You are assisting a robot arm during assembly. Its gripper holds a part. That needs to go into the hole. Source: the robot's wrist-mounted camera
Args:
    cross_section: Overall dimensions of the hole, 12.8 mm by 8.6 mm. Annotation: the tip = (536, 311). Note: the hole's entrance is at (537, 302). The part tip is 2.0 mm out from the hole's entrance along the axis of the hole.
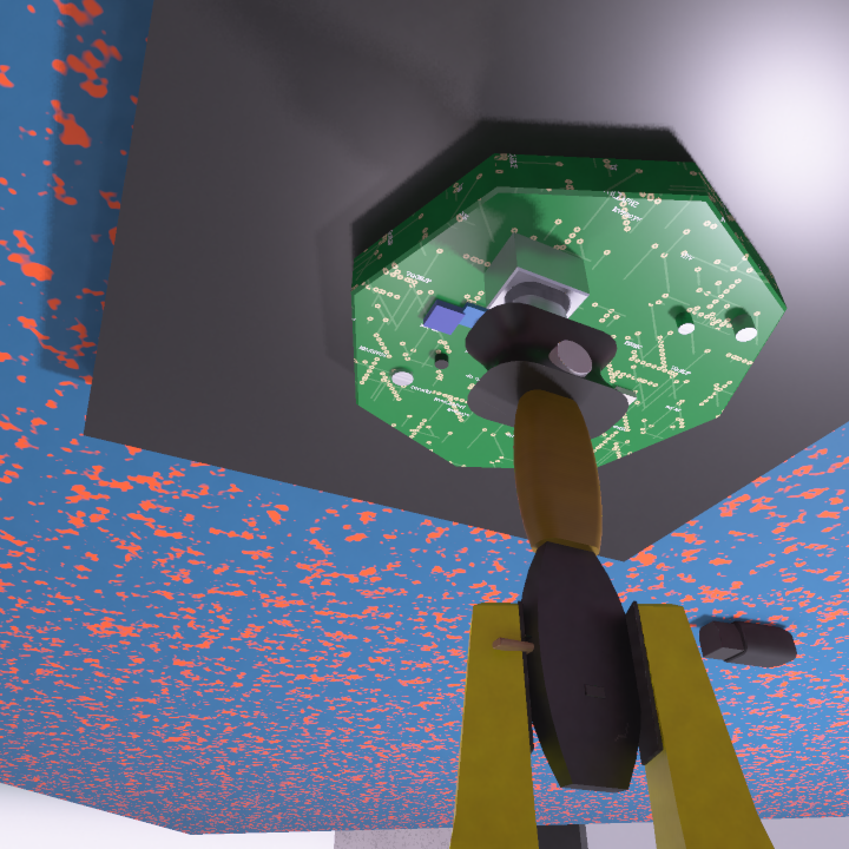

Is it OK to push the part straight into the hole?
Yes. It's lined up and straight, so push it straight in.
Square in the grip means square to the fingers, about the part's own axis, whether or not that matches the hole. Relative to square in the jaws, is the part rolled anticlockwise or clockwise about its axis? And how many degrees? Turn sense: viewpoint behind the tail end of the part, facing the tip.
clockwise, 25°
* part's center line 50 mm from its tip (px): (566, 554)
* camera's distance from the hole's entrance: 14.1 cm
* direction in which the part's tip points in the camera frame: [0.01, -0.80, 0.60]
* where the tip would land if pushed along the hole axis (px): (535, 304)
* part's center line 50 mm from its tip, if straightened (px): (566, 553)
